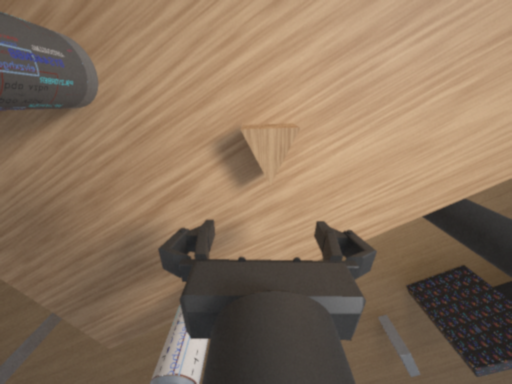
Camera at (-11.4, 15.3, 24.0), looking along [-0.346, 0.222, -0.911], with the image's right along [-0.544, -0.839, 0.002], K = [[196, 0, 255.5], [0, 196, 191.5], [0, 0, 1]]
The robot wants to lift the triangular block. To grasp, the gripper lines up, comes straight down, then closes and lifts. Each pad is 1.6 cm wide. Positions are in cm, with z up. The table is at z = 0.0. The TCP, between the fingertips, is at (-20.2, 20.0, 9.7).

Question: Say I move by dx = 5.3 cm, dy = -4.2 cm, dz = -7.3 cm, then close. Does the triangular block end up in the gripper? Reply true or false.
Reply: true

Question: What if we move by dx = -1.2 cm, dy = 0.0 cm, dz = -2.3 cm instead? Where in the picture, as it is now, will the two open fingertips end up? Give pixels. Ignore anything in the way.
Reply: (226, 222) and (313, 223)

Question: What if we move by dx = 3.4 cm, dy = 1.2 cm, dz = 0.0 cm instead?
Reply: (178, 205) and (284, 206)
